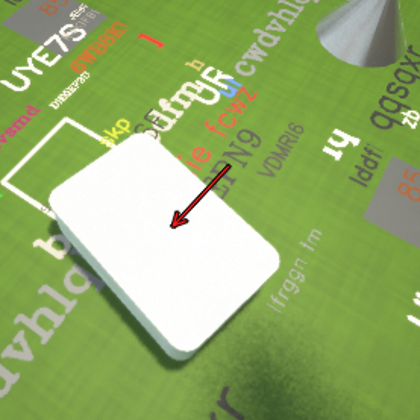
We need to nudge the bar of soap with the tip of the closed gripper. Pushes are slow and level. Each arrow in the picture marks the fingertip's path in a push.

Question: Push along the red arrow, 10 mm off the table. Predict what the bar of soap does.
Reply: It slides along with almost no turn.
